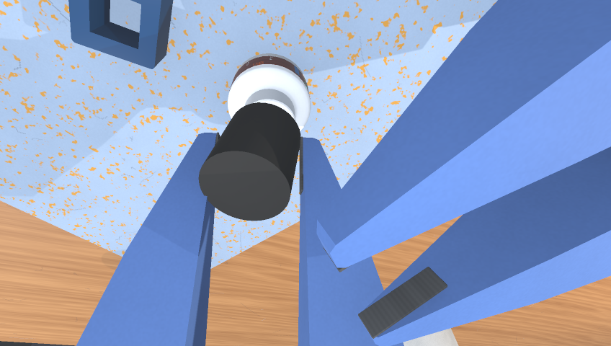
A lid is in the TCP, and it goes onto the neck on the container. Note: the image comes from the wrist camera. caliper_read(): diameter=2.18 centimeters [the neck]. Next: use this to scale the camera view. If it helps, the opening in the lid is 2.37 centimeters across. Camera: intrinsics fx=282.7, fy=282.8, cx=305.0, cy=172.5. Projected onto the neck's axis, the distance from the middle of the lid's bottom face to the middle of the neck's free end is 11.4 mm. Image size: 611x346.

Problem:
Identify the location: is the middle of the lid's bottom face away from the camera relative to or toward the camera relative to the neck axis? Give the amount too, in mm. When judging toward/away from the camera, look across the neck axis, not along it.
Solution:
toward, 1.8 mm
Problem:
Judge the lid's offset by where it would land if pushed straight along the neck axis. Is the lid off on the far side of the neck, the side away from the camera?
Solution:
No
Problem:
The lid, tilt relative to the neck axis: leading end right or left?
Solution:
right
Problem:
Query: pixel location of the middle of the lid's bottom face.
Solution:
(265, 135)
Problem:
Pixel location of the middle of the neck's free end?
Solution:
(269, 124)
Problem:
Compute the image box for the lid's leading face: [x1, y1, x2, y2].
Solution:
[229, 102, 300, 164]
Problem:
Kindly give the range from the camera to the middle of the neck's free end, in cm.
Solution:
11.7 cm
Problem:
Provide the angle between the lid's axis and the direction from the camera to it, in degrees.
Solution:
34°
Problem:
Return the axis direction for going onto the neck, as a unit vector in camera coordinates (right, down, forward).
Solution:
[-0.08, -0.64, 0.77]
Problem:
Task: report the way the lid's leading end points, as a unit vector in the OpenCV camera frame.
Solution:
[0.09, -0.62, 0.78]
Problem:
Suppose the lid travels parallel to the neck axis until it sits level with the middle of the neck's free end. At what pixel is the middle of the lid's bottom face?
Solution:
(266, 120)
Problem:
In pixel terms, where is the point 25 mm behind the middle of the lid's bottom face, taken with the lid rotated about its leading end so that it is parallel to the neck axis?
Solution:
(262, 180)
